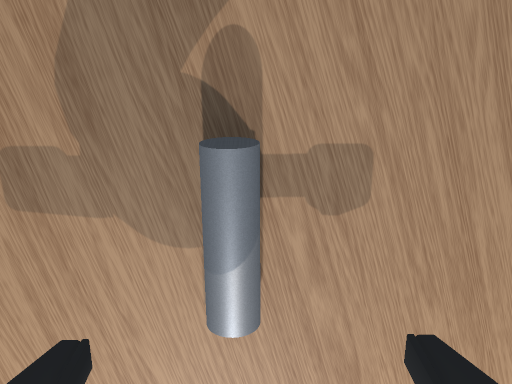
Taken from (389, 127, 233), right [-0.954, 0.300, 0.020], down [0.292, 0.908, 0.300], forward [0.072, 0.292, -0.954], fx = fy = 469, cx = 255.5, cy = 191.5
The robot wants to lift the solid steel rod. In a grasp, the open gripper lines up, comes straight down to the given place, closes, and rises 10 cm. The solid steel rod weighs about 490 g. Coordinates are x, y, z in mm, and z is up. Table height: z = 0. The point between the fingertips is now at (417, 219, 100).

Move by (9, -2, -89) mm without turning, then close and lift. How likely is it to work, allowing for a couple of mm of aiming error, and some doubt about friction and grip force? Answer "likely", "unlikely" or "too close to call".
likely

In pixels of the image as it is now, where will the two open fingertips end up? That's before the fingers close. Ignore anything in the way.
(128, 244) and (331, 242)

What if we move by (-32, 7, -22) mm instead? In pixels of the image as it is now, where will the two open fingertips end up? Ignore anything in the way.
(196, 308) and (471, 304)

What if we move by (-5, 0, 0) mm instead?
(104, 349) and (418, 344)

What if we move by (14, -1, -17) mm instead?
(69, 333) and (353, 328)
